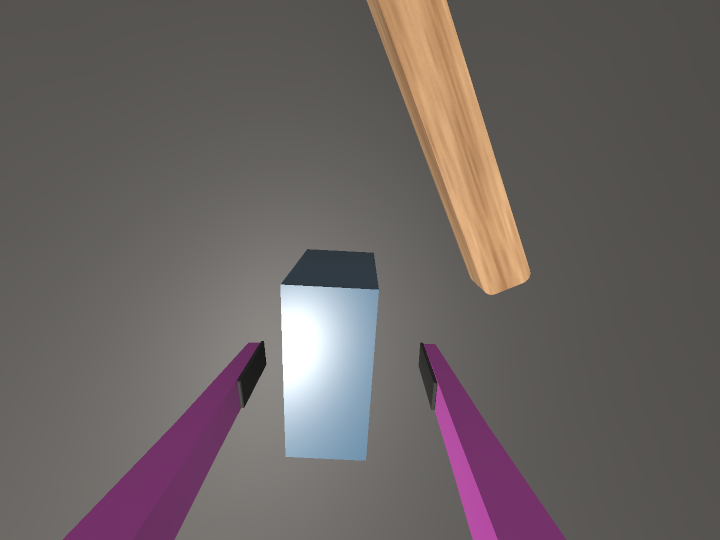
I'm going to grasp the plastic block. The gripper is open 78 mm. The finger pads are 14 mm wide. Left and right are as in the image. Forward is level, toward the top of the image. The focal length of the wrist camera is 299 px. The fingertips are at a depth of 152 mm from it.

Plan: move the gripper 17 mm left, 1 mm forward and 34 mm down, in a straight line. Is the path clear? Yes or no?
Yes

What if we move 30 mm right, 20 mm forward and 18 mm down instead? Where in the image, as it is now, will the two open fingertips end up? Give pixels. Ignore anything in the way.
(326, 303) and (470, 304)

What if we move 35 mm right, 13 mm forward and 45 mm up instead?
(320, 394) and (544, 396)

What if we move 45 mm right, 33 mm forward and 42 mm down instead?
(355, 266) and (484, 267)

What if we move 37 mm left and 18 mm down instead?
(210, 334) and (347, 335)
